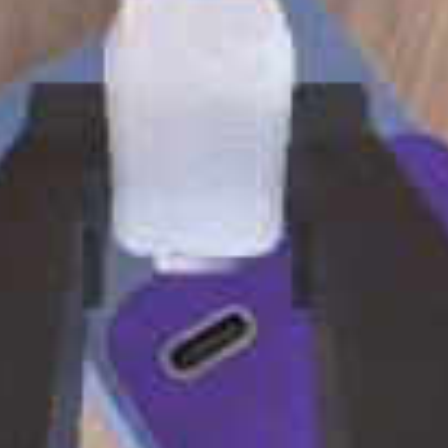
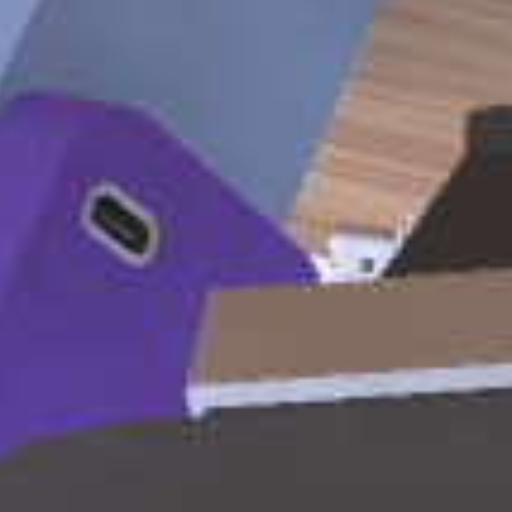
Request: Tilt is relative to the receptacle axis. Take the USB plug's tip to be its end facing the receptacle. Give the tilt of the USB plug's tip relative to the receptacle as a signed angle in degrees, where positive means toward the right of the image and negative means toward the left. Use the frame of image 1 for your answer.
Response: -4.2°
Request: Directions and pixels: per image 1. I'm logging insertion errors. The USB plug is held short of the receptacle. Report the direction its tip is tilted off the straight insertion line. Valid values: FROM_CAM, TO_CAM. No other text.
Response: TO_CAM
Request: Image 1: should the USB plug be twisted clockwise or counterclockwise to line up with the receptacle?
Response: counterclockwise
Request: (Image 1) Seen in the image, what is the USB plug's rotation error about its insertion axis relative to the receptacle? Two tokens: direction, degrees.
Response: clockwise 31.7
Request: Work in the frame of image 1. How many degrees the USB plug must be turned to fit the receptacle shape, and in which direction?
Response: 31.7° counterclockwise
